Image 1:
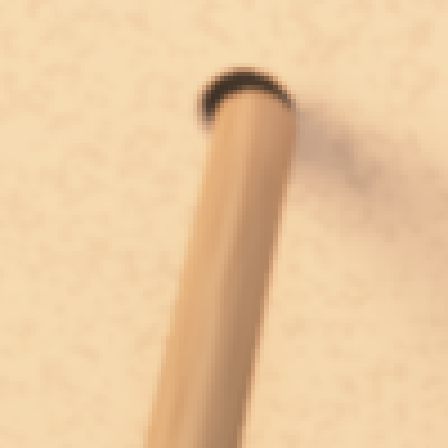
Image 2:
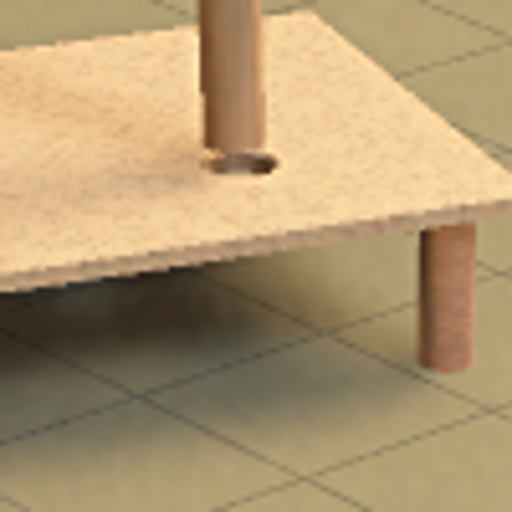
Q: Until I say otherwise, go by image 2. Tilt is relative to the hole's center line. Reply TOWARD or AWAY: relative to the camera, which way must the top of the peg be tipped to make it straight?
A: TOWARD

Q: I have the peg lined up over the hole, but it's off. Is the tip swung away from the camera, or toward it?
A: Toward the camera.

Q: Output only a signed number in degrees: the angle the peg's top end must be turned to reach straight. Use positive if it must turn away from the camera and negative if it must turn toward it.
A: -5.2
